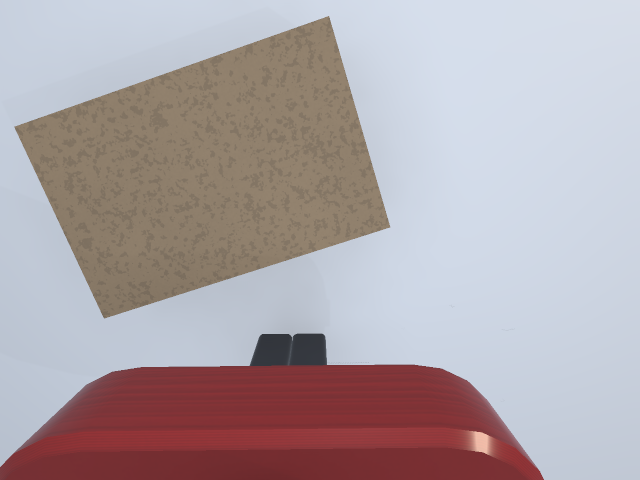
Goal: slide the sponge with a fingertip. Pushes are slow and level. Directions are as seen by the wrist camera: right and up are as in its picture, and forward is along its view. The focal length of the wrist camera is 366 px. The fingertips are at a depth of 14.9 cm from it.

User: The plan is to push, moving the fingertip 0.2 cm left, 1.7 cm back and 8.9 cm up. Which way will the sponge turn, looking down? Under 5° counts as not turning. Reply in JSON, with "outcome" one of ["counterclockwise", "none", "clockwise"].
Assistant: {"outcome": "counterclockwise"}

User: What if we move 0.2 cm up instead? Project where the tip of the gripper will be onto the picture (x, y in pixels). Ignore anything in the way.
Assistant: [293, 354]

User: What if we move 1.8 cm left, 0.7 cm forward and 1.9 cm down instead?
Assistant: [251, 396]

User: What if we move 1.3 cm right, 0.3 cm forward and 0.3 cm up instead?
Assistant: [325, 349]
